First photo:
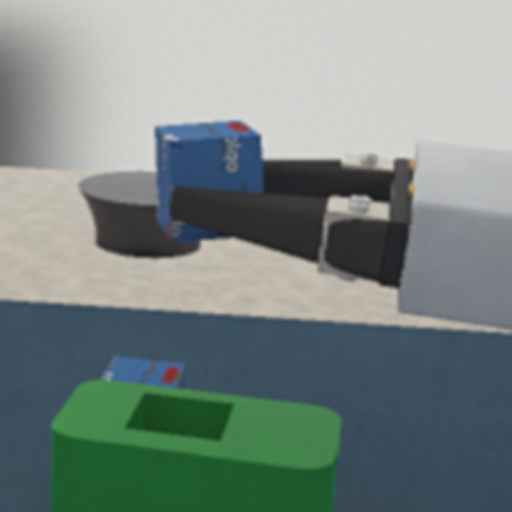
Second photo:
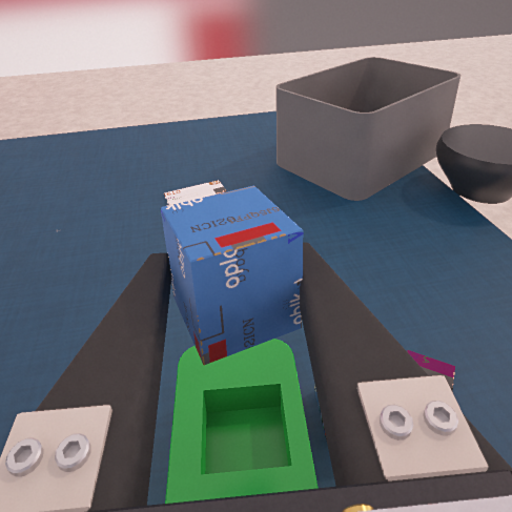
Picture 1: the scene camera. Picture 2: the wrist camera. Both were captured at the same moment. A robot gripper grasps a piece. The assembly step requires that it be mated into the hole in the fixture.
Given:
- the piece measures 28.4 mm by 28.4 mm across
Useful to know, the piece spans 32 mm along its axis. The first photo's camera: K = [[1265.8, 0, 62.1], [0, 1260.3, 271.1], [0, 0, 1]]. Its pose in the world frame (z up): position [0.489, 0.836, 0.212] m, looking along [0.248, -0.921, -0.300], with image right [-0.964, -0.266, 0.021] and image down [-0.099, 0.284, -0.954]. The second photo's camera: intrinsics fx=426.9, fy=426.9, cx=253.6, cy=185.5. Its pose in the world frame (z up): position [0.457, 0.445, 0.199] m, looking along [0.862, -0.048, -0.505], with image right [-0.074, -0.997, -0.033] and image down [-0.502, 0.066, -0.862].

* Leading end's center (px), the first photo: (208, 228)
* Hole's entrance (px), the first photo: (180, 415)
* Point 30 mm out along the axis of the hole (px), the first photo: (185, 332)
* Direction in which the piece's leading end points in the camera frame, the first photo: [0.06, 0.96, 0.28]
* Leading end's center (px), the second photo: (234, 313)
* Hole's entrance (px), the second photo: (244, 425)
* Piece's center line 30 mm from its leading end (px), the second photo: (227, 224)
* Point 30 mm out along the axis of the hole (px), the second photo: (240, 374)
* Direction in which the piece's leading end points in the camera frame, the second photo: [0.04, 0.90, 0.43]
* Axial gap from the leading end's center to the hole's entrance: 66 mm
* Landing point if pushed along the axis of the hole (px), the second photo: (244, 440)
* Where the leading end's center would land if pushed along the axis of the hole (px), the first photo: (197, 418)
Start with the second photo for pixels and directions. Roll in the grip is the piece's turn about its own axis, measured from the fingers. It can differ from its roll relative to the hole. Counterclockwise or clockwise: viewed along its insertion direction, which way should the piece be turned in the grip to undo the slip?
It should be turned clockwise in the grip.
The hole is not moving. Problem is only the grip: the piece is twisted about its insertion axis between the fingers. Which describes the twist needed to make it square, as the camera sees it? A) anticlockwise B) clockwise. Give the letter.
B
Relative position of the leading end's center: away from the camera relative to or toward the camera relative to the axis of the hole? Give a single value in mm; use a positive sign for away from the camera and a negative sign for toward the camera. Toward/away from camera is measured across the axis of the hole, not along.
-6
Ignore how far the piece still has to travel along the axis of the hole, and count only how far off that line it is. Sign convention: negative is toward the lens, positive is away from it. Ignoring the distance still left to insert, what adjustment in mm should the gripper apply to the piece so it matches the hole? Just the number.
6
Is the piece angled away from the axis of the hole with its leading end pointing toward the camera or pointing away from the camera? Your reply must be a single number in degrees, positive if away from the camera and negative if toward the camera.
-5
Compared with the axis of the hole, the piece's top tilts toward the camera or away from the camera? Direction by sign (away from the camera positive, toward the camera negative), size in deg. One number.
5
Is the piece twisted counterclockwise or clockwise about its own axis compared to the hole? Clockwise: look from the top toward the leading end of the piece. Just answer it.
Counterclockwise
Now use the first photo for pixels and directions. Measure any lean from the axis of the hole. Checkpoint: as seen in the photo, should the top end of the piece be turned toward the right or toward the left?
right
